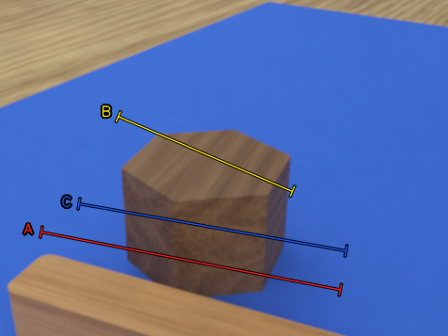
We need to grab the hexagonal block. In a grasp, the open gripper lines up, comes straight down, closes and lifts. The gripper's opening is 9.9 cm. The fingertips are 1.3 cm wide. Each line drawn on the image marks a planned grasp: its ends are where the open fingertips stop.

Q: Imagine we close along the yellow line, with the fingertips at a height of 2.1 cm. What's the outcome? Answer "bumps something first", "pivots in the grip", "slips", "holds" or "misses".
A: bumps something first
